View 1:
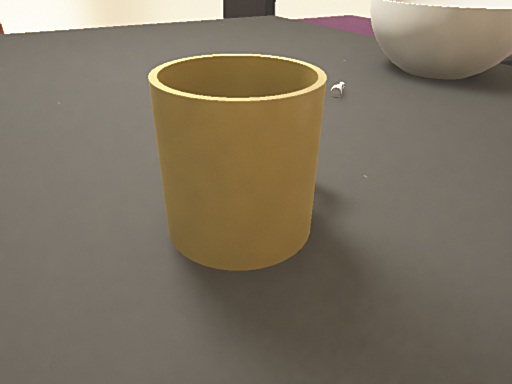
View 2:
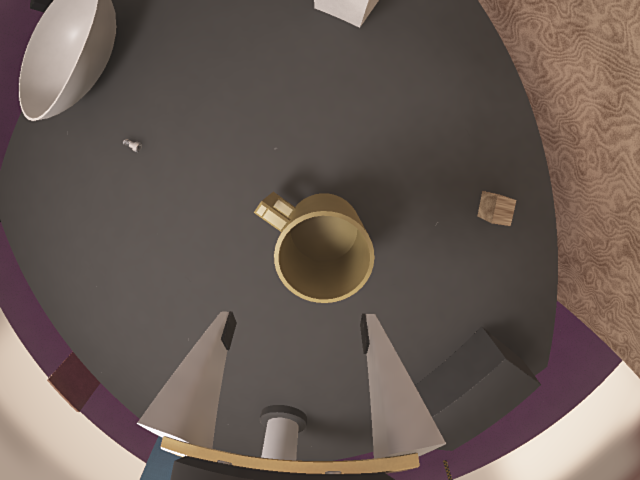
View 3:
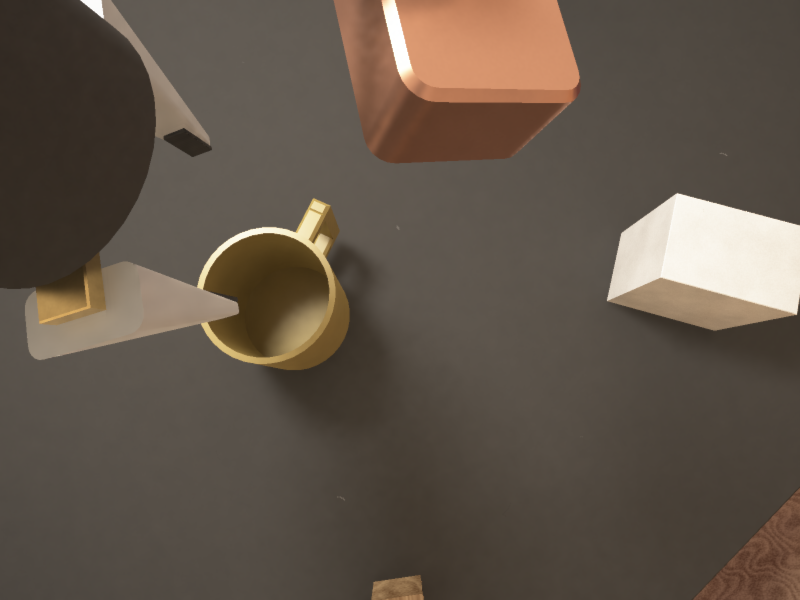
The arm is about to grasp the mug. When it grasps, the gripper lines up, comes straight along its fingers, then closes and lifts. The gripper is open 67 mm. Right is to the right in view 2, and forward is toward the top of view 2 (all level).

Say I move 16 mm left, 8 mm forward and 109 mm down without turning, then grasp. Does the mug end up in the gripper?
Yes.

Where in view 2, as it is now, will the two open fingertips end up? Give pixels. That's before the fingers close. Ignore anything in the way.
(254, 237) and (327, 236)

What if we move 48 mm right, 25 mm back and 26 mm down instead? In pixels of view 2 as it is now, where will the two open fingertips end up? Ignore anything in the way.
(323, 326) and (420, 322)

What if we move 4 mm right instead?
(242, 317) and (369, 318)

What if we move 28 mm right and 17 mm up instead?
(282, 341) and (422, 337)

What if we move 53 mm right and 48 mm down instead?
(330, 276) and (423, 274)

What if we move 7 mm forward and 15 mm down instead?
(240, 291) and (358, 292)

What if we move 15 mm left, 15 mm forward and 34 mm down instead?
(226, 264) and (331, 265)

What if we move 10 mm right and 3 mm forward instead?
(251, 314) and (380, 314)

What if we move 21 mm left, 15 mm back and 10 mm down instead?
(212, 323) and (320, 328)
